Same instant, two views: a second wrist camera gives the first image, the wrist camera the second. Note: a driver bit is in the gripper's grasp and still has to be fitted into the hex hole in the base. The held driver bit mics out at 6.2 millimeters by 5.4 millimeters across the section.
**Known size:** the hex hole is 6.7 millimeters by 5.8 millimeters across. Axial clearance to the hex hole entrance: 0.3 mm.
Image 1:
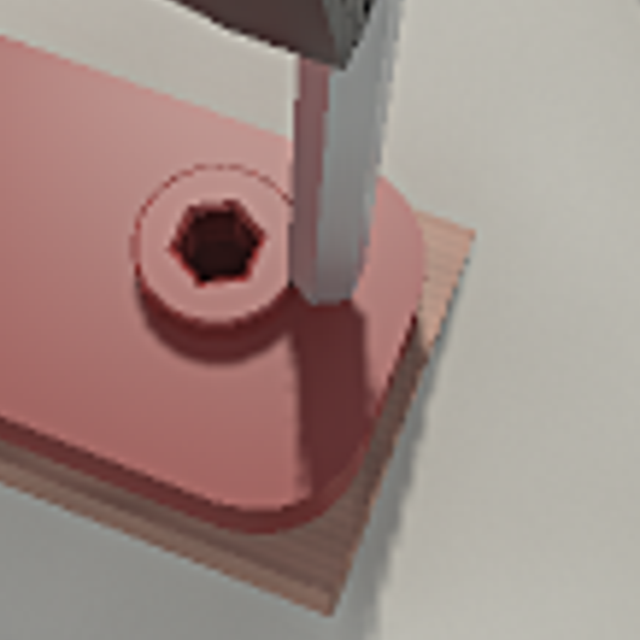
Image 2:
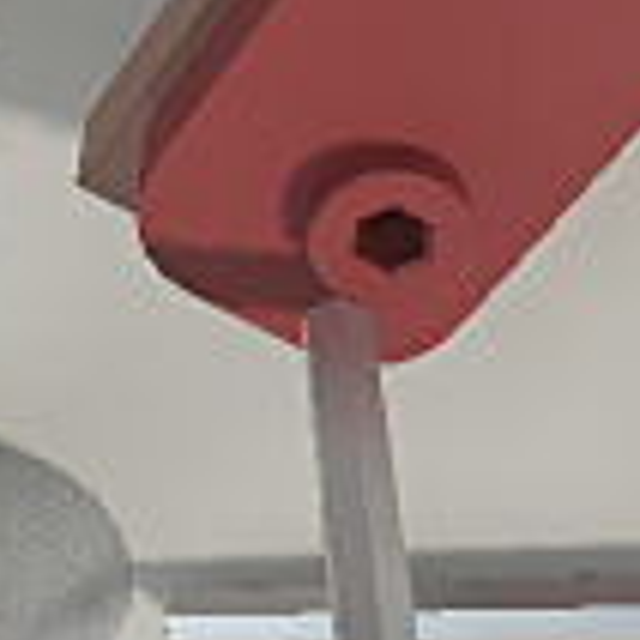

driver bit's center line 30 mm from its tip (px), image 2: (370, 598)
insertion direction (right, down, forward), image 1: [0.05, 0.35, 0.94]
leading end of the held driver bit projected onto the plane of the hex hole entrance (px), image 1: (325, 273)
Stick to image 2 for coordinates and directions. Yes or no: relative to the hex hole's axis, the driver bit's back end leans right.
yes
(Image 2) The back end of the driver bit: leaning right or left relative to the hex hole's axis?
right
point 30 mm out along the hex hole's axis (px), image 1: (198, 77)
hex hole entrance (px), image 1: (217, 242)
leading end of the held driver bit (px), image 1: (326, 272)
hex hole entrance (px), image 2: (390, 243)
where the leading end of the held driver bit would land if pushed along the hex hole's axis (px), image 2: (336, 319)
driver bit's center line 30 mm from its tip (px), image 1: (343, 85)
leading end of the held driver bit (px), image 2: (336, 322)
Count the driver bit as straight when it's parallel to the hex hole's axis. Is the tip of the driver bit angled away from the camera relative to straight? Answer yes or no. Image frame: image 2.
no
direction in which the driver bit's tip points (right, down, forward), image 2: [-0.05, -0.65, 0.76]
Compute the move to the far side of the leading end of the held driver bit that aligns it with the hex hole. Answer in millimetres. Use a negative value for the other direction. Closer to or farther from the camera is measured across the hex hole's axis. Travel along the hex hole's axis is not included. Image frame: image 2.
-7.5
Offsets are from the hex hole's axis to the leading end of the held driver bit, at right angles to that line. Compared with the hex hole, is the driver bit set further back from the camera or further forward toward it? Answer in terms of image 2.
Further back
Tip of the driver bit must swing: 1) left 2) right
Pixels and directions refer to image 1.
2
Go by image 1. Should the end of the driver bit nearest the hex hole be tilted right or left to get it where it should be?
right
